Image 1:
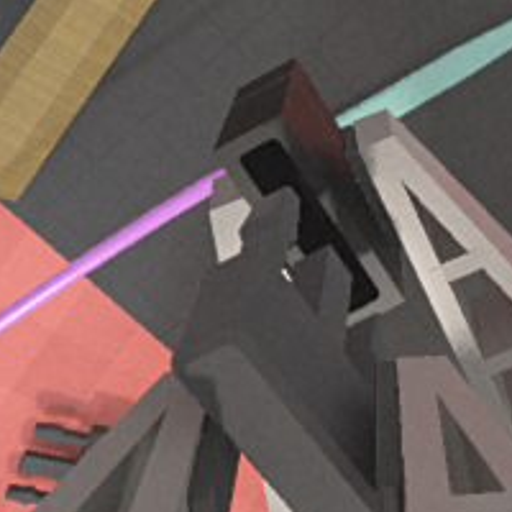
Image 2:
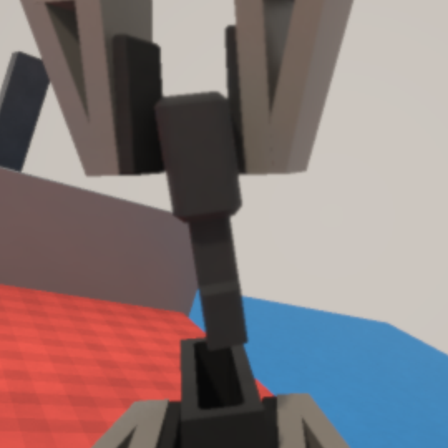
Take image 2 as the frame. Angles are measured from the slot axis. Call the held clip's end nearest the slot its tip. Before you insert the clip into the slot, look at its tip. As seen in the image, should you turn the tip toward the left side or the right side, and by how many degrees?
The left side, 5.8 degrees
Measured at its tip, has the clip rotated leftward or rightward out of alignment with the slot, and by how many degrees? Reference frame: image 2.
Rightward, 5.8°
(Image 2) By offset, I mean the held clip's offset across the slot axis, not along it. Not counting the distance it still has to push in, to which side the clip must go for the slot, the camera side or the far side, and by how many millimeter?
To the far side, 2 mm.
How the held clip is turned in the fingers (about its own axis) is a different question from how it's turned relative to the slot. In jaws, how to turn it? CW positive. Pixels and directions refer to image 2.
+29.7°
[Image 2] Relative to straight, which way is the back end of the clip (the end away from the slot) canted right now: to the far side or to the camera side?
Camera side
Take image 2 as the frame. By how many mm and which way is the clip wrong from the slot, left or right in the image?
1 mm right
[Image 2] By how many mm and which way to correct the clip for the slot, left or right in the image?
1 mm left
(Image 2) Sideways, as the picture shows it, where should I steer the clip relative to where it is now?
Further left
